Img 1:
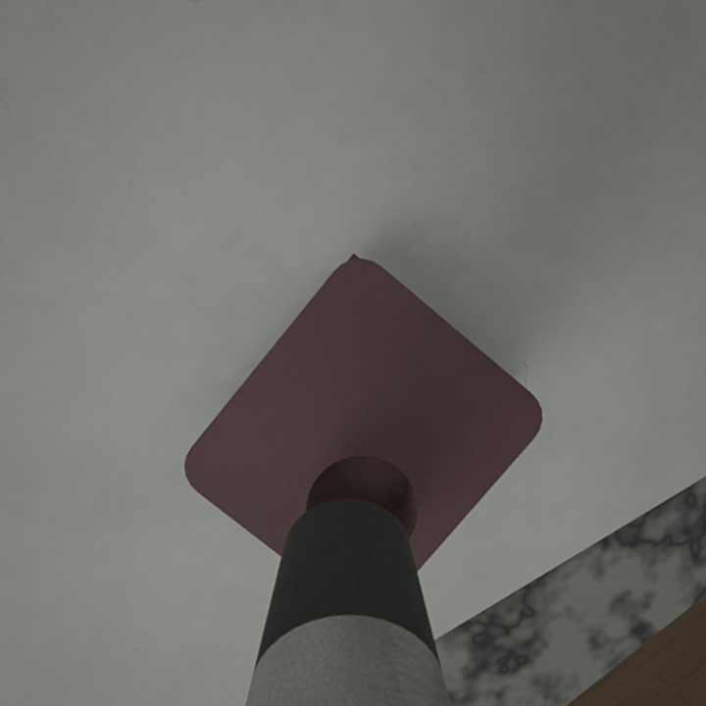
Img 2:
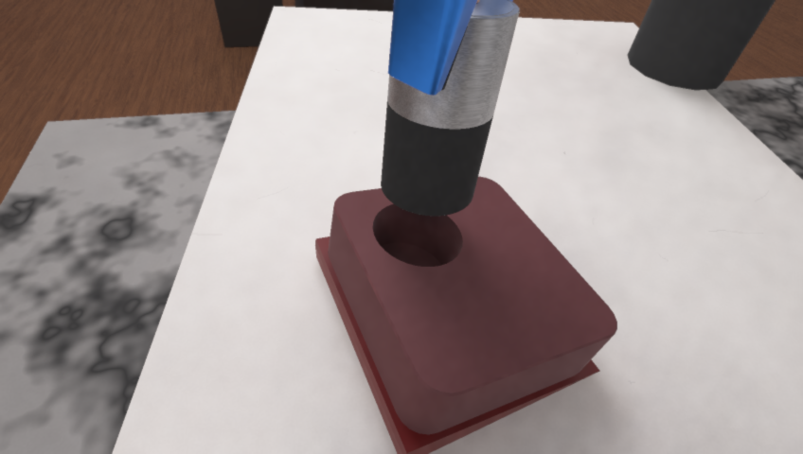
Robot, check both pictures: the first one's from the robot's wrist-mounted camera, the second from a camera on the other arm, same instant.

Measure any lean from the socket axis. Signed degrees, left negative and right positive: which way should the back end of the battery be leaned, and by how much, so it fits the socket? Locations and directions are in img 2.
+6.4°
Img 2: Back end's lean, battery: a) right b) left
b
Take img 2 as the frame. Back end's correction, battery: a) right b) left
a
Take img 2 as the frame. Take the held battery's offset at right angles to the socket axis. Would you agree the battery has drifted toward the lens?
No
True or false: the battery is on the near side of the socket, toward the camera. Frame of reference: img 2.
False
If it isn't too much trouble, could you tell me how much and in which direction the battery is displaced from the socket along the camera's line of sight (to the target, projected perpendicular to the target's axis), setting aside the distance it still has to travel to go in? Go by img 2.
4.9 mm away from the camera
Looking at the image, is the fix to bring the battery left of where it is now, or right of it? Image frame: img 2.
The fix is to bring it right.
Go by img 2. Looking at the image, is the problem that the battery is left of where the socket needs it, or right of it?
It's left of it.
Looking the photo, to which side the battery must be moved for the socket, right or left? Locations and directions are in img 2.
Right
